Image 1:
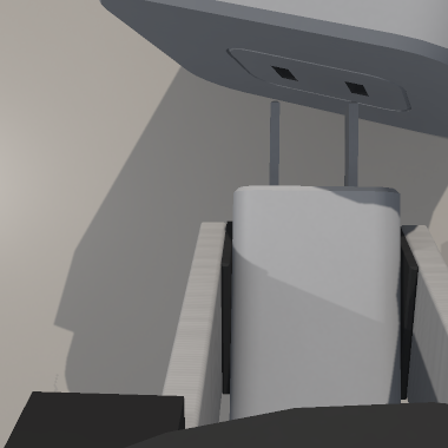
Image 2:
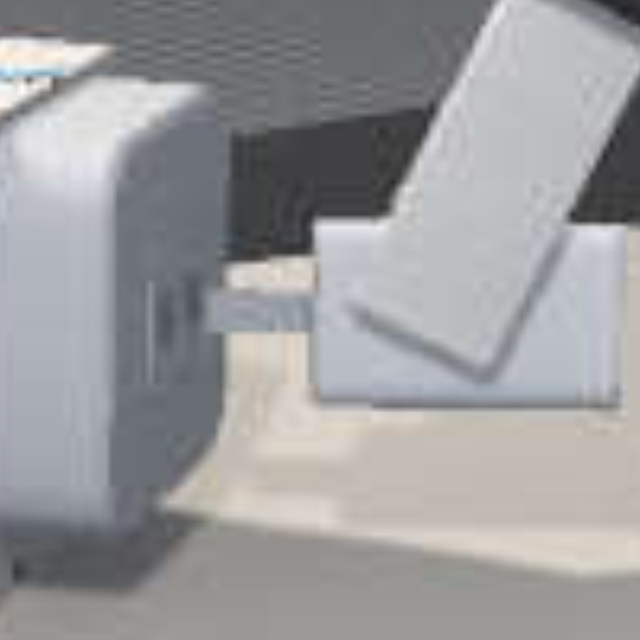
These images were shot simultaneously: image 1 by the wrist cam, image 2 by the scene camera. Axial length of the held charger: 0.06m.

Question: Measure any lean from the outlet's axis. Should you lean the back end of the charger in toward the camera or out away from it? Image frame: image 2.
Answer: toward
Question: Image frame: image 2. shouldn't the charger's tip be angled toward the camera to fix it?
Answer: no
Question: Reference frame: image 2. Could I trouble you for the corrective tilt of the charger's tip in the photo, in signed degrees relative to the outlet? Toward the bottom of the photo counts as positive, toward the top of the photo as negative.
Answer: -4°
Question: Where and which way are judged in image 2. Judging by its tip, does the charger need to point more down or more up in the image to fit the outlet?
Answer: up
